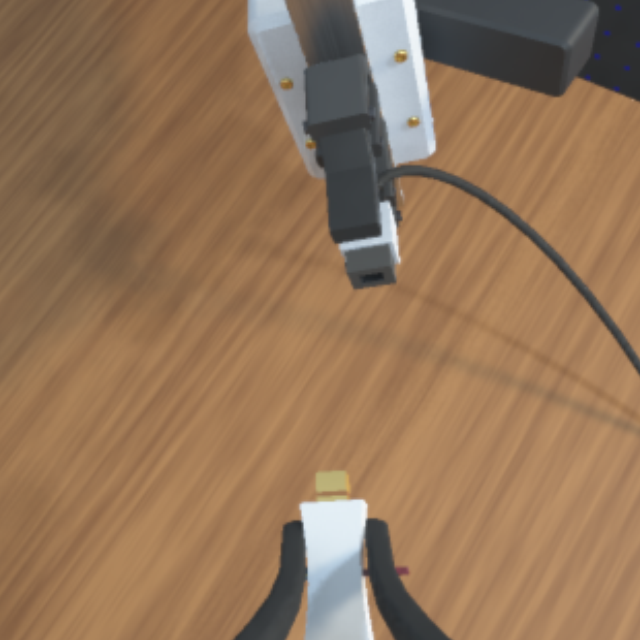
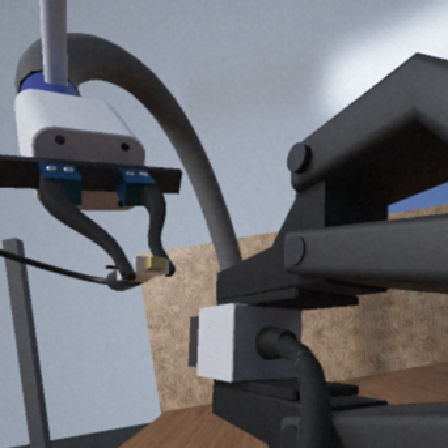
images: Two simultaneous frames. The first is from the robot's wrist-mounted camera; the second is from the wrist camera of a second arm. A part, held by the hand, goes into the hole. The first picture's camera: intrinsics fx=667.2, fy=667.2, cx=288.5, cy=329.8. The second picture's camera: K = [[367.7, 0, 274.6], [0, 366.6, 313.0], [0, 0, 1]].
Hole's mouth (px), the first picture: [371, 278]
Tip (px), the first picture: [332, 473]
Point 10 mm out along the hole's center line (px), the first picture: [373, 305]
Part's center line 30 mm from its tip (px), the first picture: [337, 606]
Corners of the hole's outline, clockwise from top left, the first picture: [359, 276], [381, 272], [384, 280], [362, 283]
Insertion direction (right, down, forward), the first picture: [-0.01, -0.90, 0.43]
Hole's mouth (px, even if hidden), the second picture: [215, 341]
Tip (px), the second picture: [158, 262]
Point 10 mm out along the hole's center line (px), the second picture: [198, 341]
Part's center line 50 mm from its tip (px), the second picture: [127, 277]
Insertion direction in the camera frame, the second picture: [0.60, -0.05, -0.80]
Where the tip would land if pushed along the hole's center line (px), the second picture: [246, 220]
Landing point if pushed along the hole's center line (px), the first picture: [322, 227]
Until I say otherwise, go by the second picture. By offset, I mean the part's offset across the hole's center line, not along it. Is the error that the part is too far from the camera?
Yes
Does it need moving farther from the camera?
No.
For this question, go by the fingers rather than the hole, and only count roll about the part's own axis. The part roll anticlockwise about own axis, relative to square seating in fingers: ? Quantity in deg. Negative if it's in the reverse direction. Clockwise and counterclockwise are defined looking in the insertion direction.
11
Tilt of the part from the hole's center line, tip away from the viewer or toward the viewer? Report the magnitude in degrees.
0°
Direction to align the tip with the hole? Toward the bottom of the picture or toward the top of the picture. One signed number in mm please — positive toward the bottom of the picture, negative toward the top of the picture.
29.4
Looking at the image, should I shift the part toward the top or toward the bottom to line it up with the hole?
Shift it toward the bottom of the image.
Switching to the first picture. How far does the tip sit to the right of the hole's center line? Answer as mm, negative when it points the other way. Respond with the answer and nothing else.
-14.2
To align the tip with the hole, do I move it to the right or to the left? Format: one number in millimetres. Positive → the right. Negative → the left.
14.2
